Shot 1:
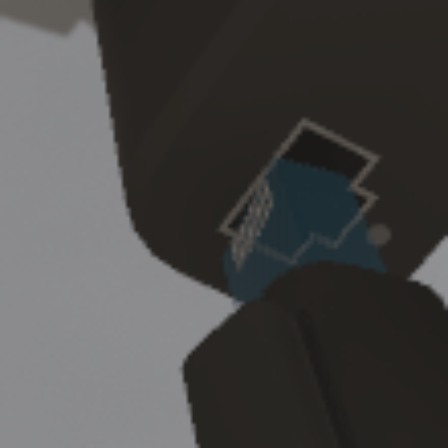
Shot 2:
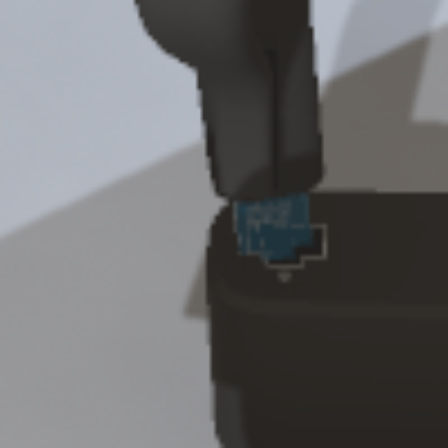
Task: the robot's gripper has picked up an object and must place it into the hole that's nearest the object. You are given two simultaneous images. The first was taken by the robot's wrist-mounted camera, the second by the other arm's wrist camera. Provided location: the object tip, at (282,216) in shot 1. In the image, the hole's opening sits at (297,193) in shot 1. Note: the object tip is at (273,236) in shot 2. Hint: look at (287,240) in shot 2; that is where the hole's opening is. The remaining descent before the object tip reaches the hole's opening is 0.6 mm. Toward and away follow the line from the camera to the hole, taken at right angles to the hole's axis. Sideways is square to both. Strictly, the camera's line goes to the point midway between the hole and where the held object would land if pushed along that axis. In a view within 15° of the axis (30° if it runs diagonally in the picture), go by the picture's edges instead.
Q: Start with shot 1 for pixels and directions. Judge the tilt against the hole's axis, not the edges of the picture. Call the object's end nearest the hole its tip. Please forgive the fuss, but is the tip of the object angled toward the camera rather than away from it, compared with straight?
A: Yes
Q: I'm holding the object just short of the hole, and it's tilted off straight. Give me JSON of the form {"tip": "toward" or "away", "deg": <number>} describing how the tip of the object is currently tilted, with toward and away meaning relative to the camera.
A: {"tip": "toward", "deg": 3}
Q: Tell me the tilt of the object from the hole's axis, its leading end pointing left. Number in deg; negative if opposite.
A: -2
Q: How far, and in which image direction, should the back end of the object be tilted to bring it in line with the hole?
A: 2° to the right
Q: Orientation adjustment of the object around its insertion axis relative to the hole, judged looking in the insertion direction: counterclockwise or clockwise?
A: clockwise
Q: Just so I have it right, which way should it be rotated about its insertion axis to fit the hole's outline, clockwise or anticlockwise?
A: Clockwise
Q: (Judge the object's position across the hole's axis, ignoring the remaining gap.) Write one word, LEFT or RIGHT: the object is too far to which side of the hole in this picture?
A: LEFT
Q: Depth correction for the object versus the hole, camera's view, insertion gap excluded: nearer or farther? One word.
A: nearer
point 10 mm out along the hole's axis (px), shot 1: (329,270)
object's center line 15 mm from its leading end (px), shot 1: (326,351)
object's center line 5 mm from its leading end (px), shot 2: (271,214)
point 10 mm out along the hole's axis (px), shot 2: (287,195)
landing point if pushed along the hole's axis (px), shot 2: (273,238)
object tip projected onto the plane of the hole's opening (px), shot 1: (280,212)
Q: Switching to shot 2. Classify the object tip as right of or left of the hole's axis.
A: left
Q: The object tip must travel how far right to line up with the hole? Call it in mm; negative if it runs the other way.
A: 2
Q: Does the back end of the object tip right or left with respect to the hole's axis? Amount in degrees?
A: left, 4°
